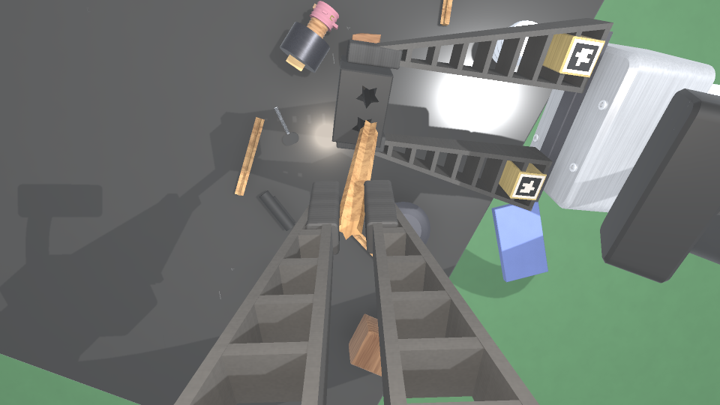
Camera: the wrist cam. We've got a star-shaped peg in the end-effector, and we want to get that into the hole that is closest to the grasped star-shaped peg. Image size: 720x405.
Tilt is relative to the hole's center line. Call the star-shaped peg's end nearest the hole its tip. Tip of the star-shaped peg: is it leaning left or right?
Right.
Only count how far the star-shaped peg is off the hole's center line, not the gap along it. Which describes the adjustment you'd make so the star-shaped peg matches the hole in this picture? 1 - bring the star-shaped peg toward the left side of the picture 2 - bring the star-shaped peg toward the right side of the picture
1
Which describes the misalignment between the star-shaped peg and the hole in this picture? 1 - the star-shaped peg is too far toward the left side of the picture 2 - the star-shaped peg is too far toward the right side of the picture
2
